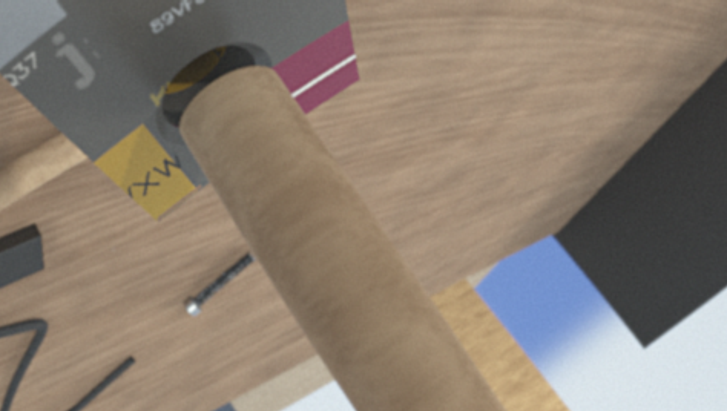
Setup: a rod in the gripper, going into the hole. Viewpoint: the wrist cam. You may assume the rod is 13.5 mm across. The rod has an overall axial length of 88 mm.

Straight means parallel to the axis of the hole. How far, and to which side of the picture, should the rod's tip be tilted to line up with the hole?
4.0° to the left
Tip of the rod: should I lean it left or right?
Left.
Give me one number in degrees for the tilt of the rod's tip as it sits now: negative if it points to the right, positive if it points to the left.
-4.0°
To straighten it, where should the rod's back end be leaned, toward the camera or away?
It should be leaned toward the camera.
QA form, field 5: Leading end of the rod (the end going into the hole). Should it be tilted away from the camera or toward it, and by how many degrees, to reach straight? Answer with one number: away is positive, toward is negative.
5.8°
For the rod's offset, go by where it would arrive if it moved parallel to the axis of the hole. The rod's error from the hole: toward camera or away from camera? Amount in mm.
Toward camera, 4.4 mm.
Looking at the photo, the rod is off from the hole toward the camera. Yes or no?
Yes
